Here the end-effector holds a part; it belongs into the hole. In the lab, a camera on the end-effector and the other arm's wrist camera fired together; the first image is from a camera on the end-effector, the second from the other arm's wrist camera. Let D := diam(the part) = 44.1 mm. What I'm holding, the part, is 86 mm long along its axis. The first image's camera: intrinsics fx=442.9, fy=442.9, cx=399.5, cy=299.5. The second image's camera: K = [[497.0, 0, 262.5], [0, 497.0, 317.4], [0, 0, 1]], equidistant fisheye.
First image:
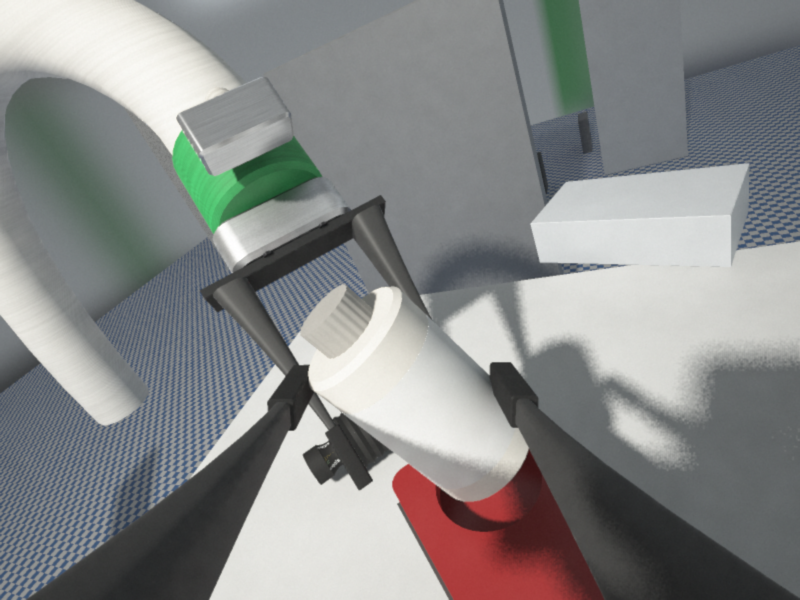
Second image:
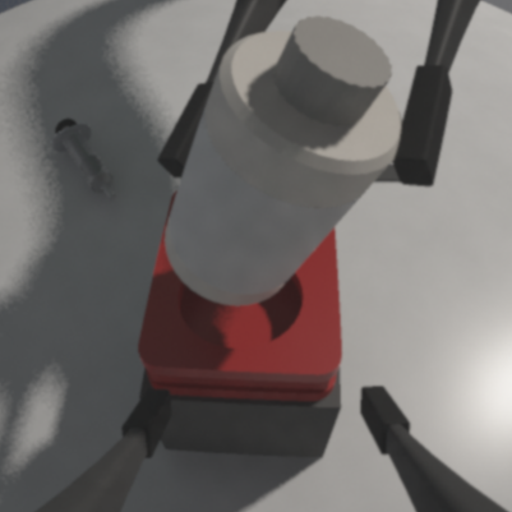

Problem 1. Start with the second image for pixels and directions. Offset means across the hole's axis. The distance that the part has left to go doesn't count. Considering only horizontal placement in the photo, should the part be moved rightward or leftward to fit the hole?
It should be moved rightward.

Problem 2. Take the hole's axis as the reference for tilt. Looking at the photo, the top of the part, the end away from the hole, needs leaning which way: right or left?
left

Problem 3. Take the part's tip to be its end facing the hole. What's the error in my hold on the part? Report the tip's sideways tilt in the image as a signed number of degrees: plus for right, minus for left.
-17.3°

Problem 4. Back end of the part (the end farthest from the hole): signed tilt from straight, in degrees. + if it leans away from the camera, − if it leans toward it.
-13.9°

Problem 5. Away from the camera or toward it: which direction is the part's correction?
Toward the camera.

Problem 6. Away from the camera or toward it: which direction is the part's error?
Away from the camera.
